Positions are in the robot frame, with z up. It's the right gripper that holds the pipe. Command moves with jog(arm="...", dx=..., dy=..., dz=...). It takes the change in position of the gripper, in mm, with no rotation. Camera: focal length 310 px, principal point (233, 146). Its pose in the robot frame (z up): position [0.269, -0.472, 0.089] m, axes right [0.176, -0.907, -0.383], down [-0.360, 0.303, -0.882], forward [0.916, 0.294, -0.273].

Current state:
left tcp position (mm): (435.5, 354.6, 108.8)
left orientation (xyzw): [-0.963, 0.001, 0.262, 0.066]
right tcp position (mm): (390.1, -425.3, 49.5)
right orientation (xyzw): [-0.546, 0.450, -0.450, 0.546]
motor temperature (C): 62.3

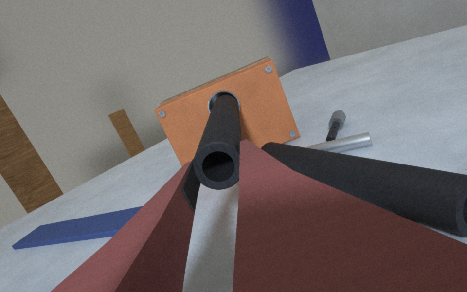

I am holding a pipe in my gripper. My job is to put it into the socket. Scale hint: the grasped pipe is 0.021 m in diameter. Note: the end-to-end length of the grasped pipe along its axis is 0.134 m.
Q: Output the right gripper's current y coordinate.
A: -425.3 mm
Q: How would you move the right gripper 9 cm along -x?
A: jog(arm="right", dx=-90.0, dy=0.0, dz=0.0)
